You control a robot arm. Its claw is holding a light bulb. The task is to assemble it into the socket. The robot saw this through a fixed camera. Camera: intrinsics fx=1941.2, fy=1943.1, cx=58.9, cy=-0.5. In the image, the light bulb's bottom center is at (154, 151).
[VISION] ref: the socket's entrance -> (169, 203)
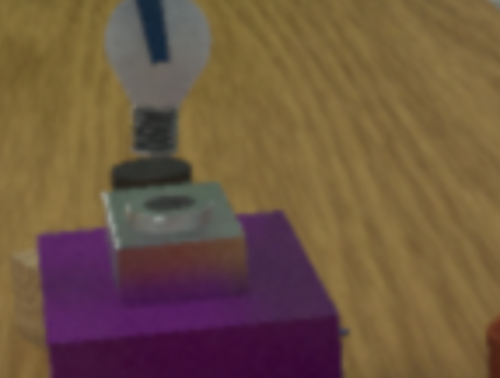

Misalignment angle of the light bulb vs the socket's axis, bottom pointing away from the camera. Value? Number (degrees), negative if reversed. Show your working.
If it were straight, the light bulb would be seen about 74° from end-on
It's seen about 77° from end-on
Its top leans 77 - 74 = 3° away from the camera, so its bottom points towards the camera
Answer: -3
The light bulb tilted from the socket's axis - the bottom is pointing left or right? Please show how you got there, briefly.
Bottom at (154, 151)
30 mm back along its center line: (157, 64)
If it were straight, that would be at (147, 66)
The difference has a component of 9.3 px right
At about 2.96 px/mm, that's 9.3 / 2.96 = 3.1 mm
Its top leans asin(3.1 / 30) = 6° that way, so its bottom points left
Answer: Left
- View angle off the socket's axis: 73°
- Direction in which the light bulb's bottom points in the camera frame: [-0.02, 0.99, 0.15]
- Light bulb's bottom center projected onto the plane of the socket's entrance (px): (158, 203)
